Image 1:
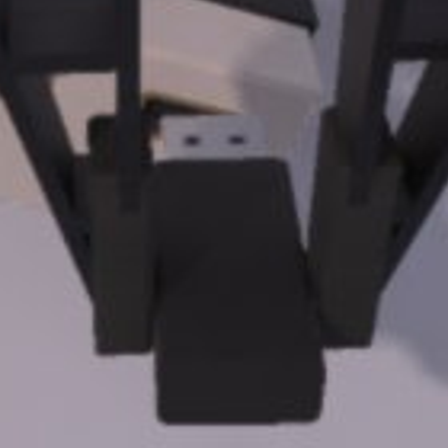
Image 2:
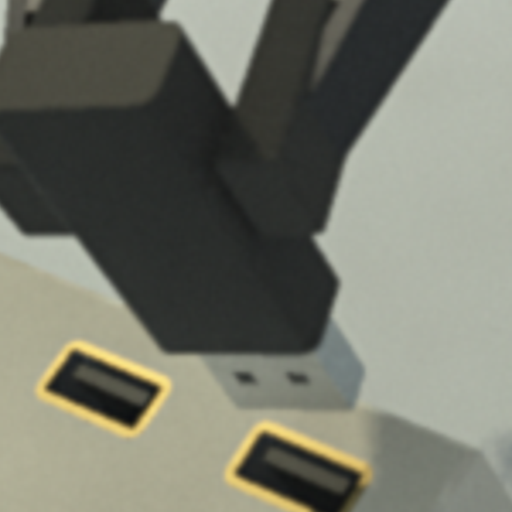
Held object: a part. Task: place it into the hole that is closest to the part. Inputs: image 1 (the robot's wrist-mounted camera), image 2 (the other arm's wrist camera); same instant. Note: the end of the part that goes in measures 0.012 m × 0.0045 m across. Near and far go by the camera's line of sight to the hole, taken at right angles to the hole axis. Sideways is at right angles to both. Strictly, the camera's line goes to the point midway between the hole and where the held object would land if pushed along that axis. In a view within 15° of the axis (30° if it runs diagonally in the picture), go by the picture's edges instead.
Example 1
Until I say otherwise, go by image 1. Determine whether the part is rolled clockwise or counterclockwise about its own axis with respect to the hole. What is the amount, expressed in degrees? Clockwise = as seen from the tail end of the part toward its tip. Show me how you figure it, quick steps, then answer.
Across its tip, its midline runs from (161, 131) to (260, 129)
Matched to the hole, that would run from (164, 117) to (256, 143)
So it's rolled about 20° counterclockwise
=> counterclockwise, 20 deg
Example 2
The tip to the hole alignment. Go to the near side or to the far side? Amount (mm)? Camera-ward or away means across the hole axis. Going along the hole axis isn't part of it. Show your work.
Image 1: tip at (210, 130), hole at (186, 123)
Image 2: tip at (302, 390), hole at (298, 474)
Let g be the gap along the axis, d the offset away from image 1's camera, and s the offset to the right in image 1
s ≈ 2.9 mm
In image 1 it looks 1.2 mm out along the axis: 0.58 g + 0.82 d - 0.01 s = 1.2
In image 2 it looks 5.7 mm out along the axis: 0.58 g - 0.62 d - 0.53 s = 5.7
Solving: g = 8.0 mm, d = -4.2 mm
=> far side, 4.2 mm
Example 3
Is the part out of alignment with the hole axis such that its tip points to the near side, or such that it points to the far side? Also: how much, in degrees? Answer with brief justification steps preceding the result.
Tip at (210, 130)
30 mm back along its center line: (227, 285)
If it were straight, that would be at (234, 295)
The difference has a component of 10.9 px to the near side
At about 7.01 px/mm, that's 10.9 / 7.01 = 1.6 mm
Its tail end leans asin(1.6 / 30) = 3° that way, so its tip points to the far side
=> far side, 3 deg
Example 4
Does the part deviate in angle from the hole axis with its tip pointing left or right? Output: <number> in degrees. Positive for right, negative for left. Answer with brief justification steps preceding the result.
Tip at (210, 130)
30 mm back along its center line: (227, 285)
If it were straight, that would be at (234, 295)
The difference has a component of 5.3 px left
At about 9.61 px/mm, that's 5.3 / 9.61 = 0.6 mm
Its tail end leans asin(0.6 / 30) = 1° that way, so its tip points right
=> 1
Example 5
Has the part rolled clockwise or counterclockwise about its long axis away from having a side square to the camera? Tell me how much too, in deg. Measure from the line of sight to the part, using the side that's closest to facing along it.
clockwise, 7 deg
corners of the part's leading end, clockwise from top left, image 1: (161, 115), (261, 113), (259, 145), (161, 147)
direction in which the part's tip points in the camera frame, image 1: [0.03, -0.66, 0.75]
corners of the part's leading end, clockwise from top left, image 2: (251, 368), (367, 369), (355, 412), (237, 411)
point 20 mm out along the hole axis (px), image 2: (214, 368)
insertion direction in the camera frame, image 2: [0.23, 0.66, 0.72]
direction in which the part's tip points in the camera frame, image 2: [0.25, 0.69, 0.68]
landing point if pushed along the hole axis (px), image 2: (332, 431)
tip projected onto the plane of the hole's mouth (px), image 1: (205, 93)
